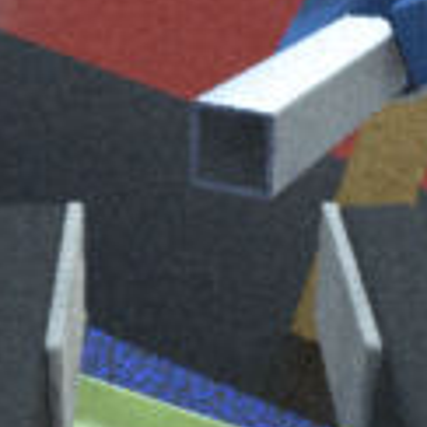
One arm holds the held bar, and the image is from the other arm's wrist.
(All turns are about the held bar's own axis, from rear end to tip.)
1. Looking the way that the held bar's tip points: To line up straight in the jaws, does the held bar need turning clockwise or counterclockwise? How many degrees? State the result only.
26° clockwise
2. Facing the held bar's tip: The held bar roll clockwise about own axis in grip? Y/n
yes
